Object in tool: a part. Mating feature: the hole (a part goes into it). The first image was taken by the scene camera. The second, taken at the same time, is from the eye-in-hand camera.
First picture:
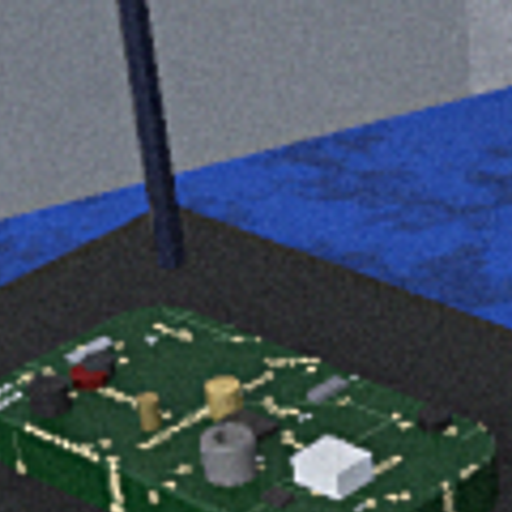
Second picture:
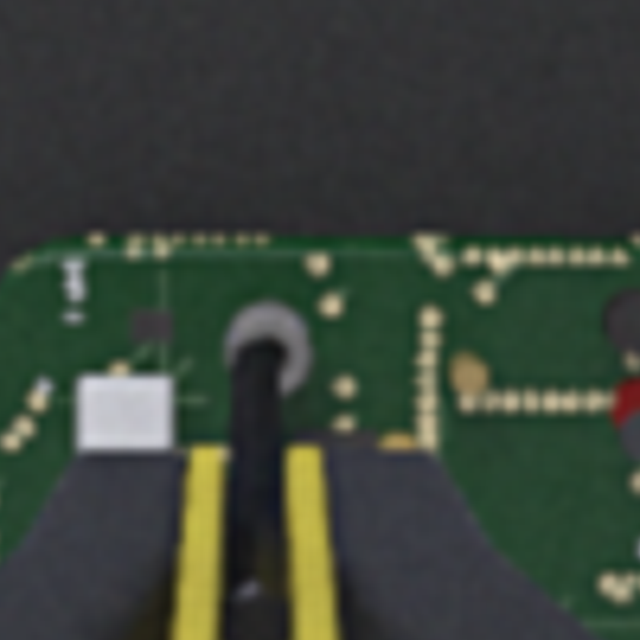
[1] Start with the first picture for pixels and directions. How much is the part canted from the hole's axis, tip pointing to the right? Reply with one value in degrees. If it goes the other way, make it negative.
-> 0

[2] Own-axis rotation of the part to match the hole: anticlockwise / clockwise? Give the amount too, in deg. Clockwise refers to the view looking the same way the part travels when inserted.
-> Unclear from this view: somewhere between 16° clockwise and 18° anticlockwise. I'd look again from closer, or from another side.

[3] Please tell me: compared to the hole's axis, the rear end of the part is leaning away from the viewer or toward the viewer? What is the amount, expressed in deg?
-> 0°

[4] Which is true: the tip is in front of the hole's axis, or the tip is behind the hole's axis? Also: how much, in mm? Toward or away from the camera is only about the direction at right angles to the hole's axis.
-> In front, 5.9 mm
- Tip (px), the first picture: (172, 263)
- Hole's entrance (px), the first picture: (227, 435)
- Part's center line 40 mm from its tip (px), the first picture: (135, 25)
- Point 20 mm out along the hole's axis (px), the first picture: (211, 331)
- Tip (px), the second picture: (255, 360)
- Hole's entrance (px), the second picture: (268, 357)
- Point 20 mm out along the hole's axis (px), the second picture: (269, 397)
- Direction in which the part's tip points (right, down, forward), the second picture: [0.00, -0.25, 0.97]
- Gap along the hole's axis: 36.0 mm
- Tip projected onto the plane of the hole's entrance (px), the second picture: (256, 292)
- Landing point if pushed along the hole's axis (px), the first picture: (202, 456)
